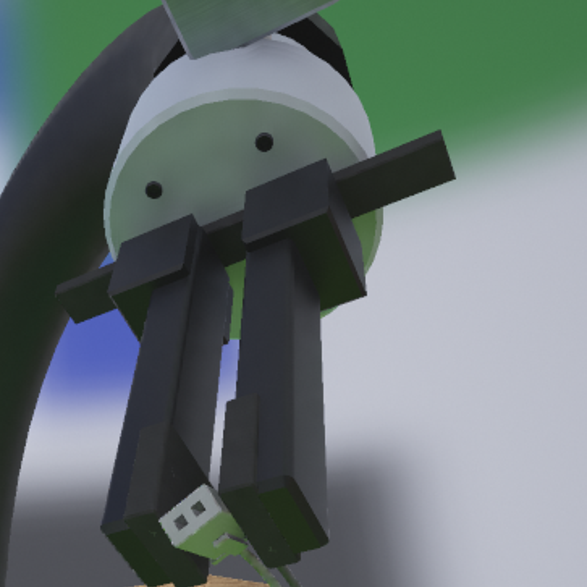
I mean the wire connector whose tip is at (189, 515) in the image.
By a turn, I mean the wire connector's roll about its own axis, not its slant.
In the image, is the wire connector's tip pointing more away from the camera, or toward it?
Toward
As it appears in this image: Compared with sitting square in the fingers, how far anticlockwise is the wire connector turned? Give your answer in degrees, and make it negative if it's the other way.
23.6
